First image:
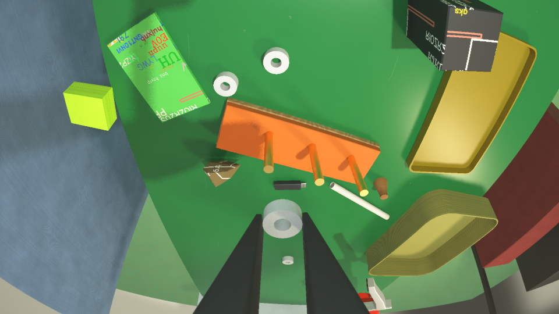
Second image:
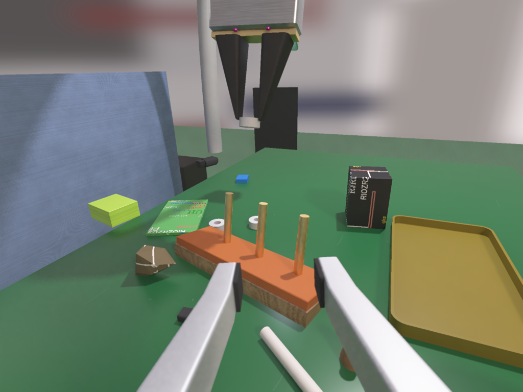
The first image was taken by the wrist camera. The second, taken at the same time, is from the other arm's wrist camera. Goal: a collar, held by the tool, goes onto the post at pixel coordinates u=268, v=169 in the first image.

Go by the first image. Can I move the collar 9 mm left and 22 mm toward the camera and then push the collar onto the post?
Not yet. That move goes the wrong way. Tilt the collar's back end 2.1° right and 4.9° away from the camera, pivoting on its leading end. Move the collar 9 mm left and 22 mm away from the camera. Then guide it straight on.
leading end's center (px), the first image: (282, 213)
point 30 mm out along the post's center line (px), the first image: (268, 193)
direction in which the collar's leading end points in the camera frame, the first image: [0.01, -0.52, 0.85]
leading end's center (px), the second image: (249, 127)
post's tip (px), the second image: (229, 193)
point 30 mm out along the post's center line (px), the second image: (230, 165)
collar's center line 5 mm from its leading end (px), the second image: (249, 122)
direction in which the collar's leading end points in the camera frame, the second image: [-0.07, 0.98, 0.16]
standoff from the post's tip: 70 mm
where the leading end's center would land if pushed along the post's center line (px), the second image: (245, 190)
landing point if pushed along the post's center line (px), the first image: (279, 147)
